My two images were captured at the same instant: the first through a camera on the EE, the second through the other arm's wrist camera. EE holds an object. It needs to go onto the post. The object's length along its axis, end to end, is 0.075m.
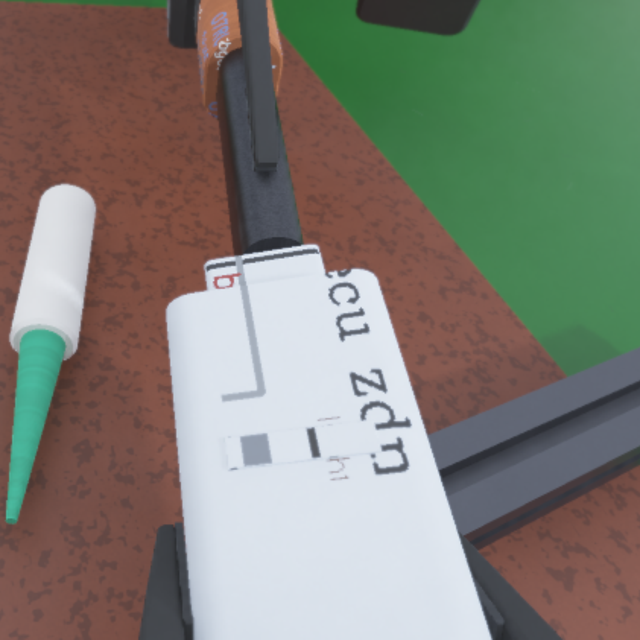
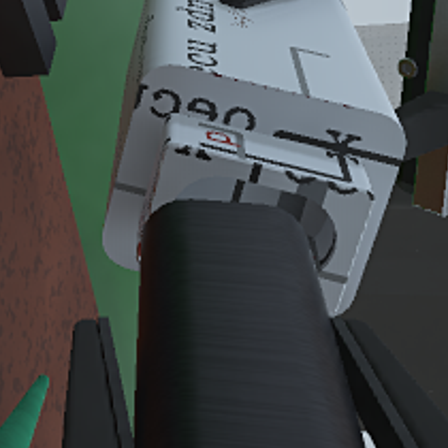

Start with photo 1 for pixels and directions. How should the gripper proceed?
Swing the object's tail end 2° left, pivoting on its leading end. Twist it 11° clockwise, as seen from its tail end. Shift the object 1.7 mm right and 4.8 mm farther from the camera. Then guide it straight on.
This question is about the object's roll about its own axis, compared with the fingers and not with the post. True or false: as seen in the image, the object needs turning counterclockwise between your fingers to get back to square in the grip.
False
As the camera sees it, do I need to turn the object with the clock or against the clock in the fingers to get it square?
with
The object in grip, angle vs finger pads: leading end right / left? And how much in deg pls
Left, 2°
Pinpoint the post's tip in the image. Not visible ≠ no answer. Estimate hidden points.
x=270, y=270
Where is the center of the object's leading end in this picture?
x=265, y=298
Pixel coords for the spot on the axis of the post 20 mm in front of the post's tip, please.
x=283, y=360
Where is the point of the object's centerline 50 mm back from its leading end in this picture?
x=320, y=589
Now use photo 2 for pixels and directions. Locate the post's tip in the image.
x=223, y=245
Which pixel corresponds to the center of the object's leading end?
x=251, y=230
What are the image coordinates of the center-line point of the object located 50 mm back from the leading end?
x=234, y=86
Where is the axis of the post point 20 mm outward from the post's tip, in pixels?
x=215, y=175
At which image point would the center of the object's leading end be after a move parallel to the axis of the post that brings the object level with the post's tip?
x=258, y=268
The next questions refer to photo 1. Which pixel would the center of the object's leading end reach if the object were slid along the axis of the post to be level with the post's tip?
x=259, y=257
